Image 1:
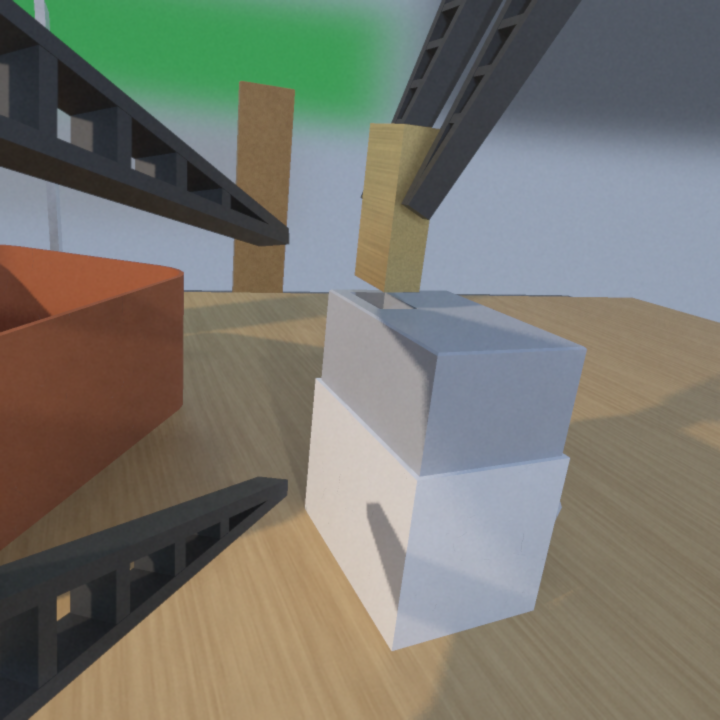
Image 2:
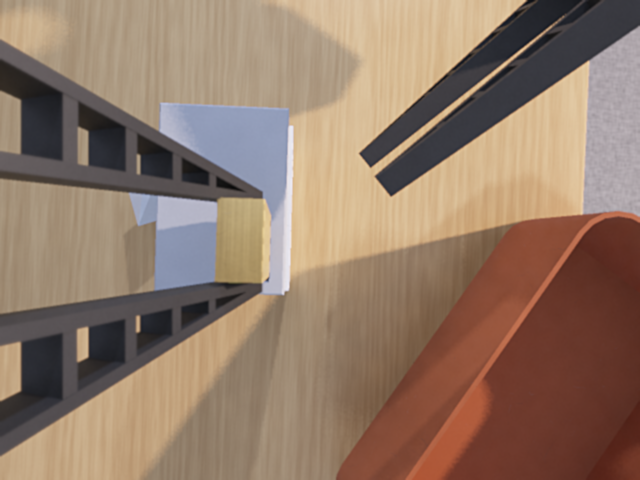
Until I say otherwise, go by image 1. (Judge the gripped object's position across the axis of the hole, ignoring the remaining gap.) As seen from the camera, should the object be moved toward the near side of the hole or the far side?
far
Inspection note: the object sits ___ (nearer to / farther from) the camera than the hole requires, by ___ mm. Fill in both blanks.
Nearer to, 2.8 mm
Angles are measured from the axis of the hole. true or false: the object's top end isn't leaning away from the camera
true
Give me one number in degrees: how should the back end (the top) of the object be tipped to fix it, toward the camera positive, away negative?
-2°
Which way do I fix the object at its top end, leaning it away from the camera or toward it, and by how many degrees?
Away from the camera, 2°
